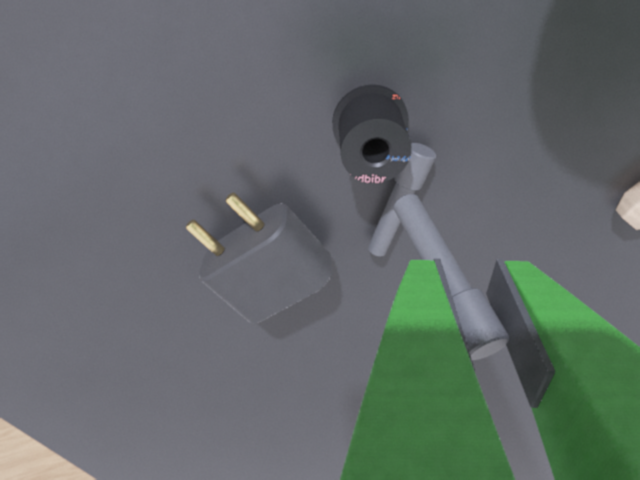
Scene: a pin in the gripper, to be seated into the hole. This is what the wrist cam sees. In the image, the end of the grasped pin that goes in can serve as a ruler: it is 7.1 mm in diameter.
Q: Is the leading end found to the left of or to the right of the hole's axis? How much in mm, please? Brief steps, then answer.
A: Leading end at (405,202), hole at (376,152)
Gap along the axis ≈ 20.1 mm
Pushed straight in, it lands at (395,165)
Its miss has a component of 16.1 px to the right
Scale that way ≈ 3.43 px/mm
Offset = 16.1 / 3.43 = 4.7 mm
Answer: 4.7 mm right
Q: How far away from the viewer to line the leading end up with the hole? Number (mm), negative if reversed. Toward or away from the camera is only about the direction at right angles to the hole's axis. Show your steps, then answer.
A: Leading end at (405,202), hole at (376,152)
Gap along the axis ≈ 20.1 mm
Pushed straight in, it lands at (395,165)
Its miss has a component of 17.8 px away from the viewer
Scale that way ≈ 2.98 px/mm
Offset = 17.8 / 2.98 = 6.0 mm
Answer: -6.0
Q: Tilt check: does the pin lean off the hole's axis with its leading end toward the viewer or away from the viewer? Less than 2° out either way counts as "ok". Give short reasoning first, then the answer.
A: Leading end at (405,202)
30 mm back along its center line: (458,294)
If it were straight, that would be at (424,276)
The difference has a component of 33.4 px away from the viewer
At about 3.19 px/mm, that's 33.4 / 3.19 = 10.5 mm
Its back end leans asin(10.5 / 30) = 20° that way, so its leading end points toward the viewer
Answer: Toward
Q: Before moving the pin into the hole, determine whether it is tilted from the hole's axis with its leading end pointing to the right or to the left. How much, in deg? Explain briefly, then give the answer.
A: Leading end at (405,202)
30 mm back along its center line: (458,294)
If it were straight, that would be at (424,276)
The difference has a component of 30.7 px to the right
At about 4.54 px/mm, that's 30.7 / 4.54 = 6.8 mm
Its back end leans asin(6.8 / 30) = 13° that way, so its leading end points to the left
Answer: 13° left
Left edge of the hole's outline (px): (362,155)
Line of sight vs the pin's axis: 56°
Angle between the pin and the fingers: 25°
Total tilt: 25°
